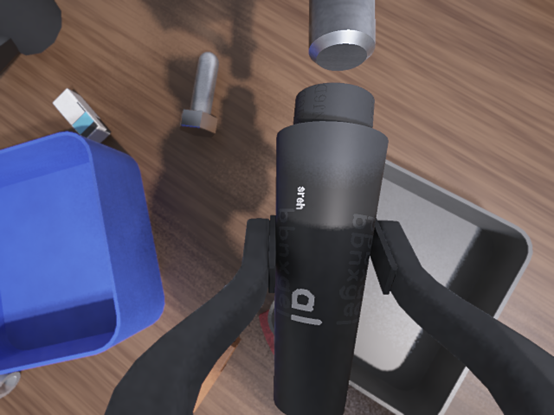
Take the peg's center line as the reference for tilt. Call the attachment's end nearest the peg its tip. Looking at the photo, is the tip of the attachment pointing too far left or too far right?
It's pointing too far right.
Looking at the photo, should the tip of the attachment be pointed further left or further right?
It should be pointed further left.
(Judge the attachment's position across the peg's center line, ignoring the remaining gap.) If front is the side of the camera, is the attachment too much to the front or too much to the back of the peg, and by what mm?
Too much to the back, 5.1 mm.
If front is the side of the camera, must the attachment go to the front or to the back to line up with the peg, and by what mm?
To the front, 5.1 mm.
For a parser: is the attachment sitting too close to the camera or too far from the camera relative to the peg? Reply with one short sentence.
It is too far from the camera.
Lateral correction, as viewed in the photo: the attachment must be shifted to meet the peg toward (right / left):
Right
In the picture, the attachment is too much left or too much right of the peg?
Too much left
